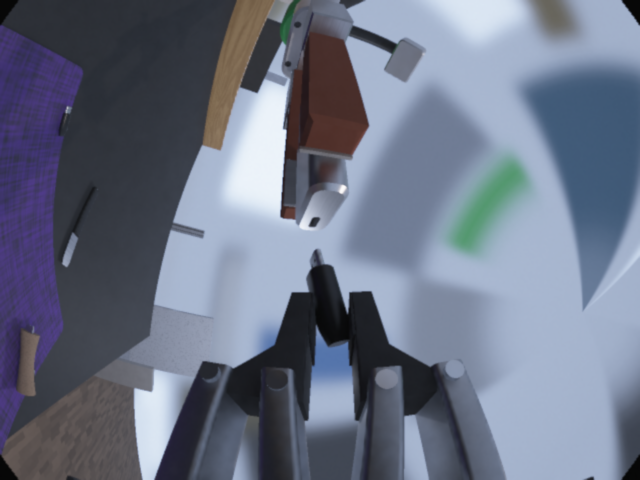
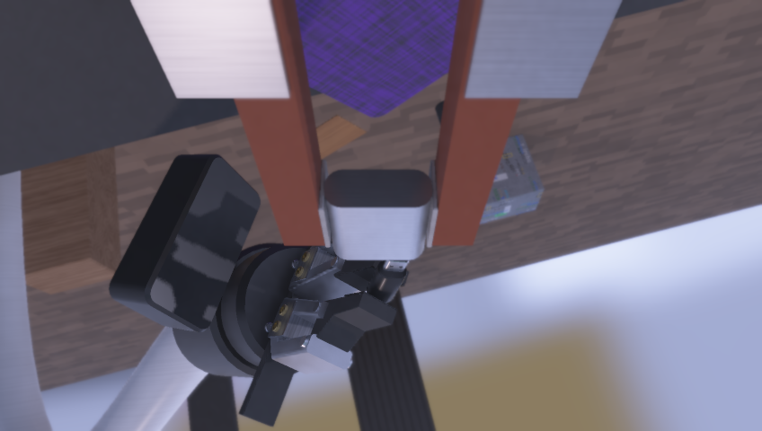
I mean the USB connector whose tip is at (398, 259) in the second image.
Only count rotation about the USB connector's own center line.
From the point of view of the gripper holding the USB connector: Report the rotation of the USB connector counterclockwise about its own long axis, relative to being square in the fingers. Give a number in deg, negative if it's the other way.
-20
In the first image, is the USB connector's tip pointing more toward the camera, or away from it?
away
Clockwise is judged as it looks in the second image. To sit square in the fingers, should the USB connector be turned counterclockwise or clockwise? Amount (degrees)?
clockwise, 20°
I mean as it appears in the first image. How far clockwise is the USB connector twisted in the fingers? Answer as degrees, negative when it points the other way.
20
